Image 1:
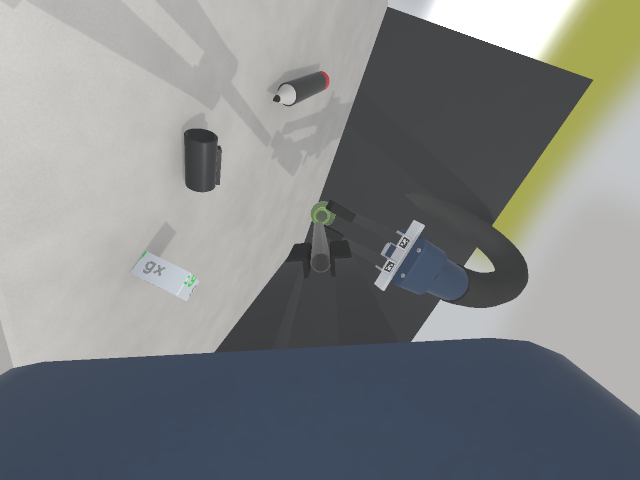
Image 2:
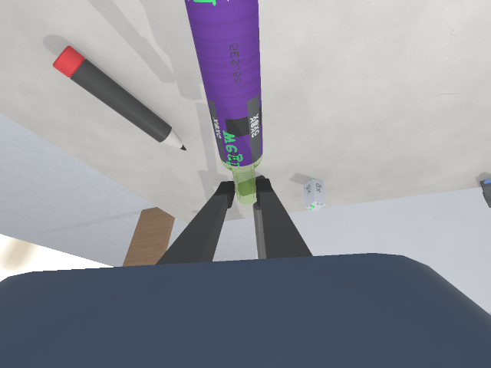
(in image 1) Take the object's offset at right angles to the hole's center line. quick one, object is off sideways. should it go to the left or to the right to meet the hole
to the right
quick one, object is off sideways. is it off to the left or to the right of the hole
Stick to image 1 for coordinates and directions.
to the left
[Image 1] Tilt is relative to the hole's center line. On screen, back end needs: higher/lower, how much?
Higher, 2°
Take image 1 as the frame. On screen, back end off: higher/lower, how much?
Lower, 2°
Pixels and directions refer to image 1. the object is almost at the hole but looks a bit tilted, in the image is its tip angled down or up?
its tip is angled up.
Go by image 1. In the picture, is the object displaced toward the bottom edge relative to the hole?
Yes
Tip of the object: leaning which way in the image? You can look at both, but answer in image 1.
Left
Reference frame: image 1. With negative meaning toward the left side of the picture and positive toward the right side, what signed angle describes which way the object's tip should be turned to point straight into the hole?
+3°
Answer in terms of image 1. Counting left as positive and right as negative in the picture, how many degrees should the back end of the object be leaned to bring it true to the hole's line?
3°
